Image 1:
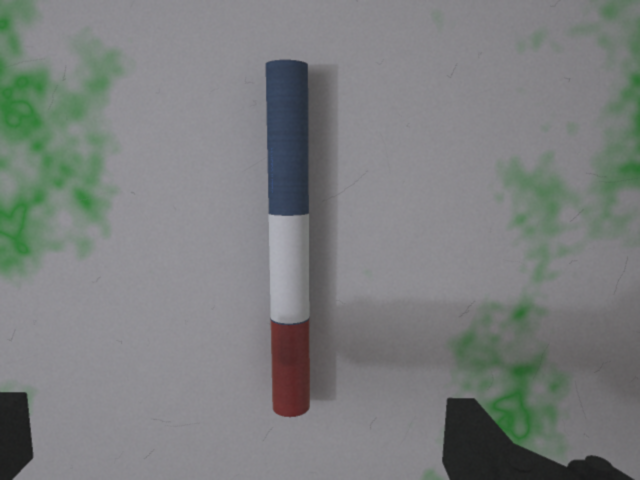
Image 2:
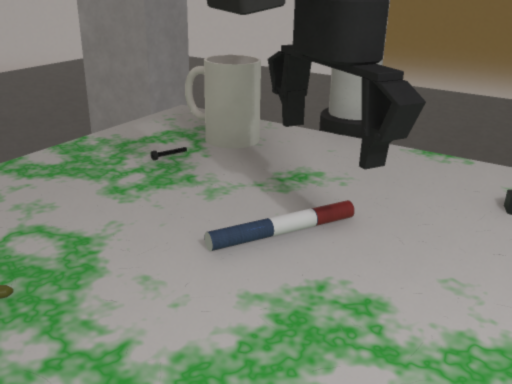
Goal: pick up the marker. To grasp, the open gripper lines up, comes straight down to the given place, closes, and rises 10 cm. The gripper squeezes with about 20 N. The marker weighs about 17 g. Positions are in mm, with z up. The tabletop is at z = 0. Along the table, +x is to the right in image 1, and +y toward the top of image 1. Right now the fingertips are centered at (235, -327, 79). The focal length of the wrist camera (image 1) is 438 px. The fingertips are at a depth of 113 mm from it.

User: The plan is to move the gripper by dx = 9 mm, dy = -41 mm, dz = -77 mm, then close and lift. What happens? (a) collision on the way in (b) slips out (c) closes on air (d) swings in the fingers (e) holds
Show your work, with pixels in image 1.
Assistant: Open fingertips: (173, 407) and (410, 410)
Their height above the table: 2 mm
Way in: clear.
The fingers overlap it by 14 mm from their tips.
Width at the pads: 15 mm
Once gripped, the pads press on it head-on.
Weight: about 17 g
Center of mass: (289, 248), 68 mm horizontally from the middle of where it's gripped
The pads can hold that.
Answer: e

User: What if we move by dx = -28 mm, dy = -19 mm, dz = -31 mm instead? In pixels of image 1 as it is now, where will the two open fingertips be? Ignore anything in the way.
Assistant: (12, 423) and (331, 427)
